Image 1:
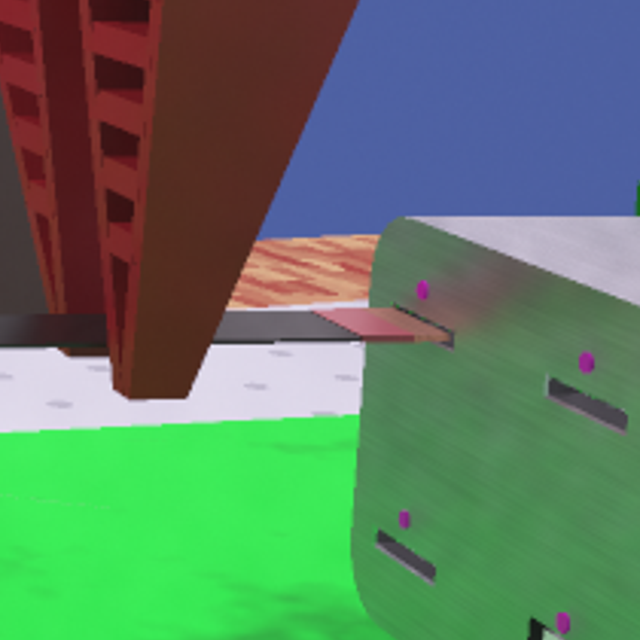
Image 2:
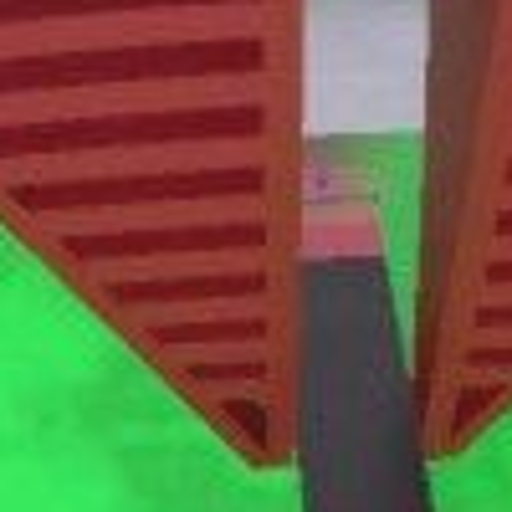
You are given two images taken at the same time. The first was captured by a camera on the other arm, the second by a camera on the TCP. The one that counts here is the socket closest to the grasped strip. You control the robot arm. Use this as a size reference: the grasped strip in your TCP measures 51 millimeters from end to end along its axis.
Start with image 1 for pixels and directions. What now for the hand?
It's lined up and straight, so guide it straight in.
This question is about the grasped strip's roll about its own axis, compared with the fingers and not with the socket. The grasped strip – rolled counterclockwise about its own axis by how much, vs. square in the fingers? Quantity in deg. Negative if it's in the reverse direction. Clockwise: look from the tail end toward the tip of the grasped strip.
0.0
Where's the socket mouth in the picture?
(421, 326)
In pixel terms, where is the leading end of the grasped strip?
(420, 324)
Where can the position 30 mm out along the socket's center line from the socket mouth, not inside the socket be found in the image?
(157, 331)
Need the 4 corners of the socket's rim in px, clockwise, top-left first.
(392, 305), (453, 333), (452, 349), (391, 320)
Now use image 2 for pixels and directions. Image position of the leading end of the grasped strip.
(320, 204)
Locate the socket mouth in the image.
(320, 205)
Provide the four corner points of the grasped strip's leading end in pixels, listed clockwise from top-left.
(267, 205), (374, 199), (373, 204), (267, 209)
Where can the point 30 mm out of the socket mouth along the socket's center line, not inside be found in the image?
(350, 388)
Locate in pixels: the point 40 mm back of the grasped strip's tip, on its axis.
(361, 462)
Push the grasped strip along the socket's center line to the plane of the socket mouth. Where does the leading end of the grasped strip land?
(320, 203)
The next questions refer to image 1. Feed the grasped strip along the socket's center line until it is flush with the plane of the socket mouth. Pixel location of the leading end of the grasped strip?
(421, 324)
